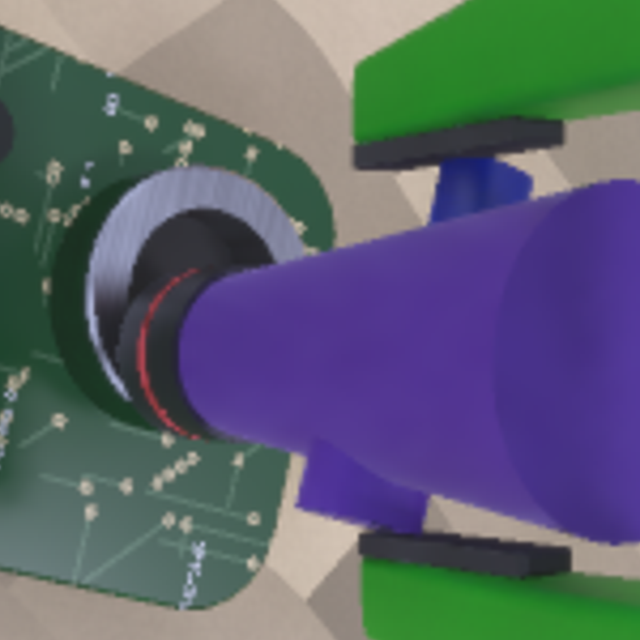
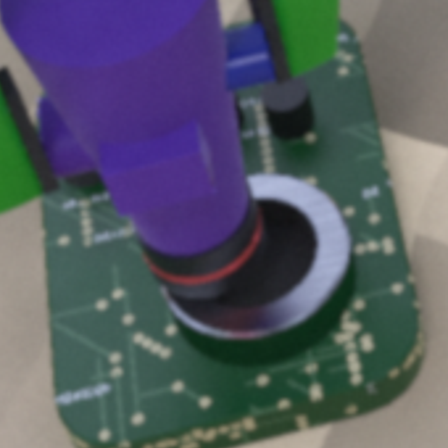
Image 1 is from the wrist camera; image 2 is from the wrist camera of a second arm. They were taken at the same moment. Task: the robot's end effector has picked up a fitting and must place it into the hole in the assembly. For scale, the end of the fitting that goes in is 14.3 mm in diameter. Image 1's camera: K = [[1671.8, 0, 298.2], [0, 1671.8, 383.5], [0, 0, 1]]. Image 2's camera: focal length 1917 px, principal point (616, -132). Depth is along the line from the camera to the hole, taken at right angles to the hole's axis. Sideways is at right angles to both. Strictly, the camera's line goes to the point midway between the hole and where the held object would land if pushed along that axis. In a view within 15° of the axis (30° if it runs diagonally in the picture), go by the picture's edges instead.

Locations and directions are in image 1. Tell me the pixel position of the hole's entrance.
(208, 299)
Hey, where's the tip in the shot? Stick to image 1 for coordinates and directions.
(188, 353)
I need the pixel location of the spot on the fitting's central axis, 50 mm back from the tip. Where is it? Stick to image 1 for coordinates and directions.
(625, 362)
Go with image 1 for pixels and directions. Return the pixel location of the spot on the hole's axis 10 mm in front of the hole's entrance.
(274, 294)
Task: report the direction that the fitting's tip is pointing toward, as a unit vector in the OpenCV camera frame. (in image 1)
[-0.58, -0.03, 0.81]
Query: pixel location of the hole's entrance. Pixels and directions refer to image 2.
(253, 251)
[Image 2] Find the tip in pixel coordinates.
(208, 248)
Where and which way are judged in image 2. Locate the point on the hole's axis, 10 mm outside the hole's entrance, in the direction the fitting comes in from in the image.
(239, 204)
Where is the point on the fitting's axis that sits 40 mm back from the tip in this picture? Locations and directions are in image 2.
(129, 44)
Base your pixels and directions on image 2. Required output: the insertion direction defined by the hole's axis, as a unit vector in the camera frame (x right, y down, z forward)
[0.04, 0.70, 0.72]
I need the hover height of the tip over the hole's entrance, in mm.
0.9 mm
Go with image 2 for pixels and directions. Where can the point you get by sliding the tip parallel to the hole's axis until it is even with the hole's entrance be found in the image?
(209, 253)
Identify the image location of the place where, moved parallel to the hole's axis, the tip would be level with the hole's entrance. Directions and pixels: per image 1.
(182, 353)
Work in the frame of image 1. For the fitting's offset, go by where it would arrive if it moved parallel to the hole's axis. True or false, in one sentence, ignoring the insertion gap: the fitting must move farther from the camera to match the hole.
True, it must move farther from the camera.
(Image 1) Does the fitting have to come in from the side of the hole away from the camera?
No
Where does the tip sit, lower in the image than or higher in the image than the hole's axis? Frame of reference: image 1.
lower
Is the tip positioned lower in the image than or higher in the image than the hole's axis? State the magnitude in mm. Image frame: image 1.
lower, 4.5 mm
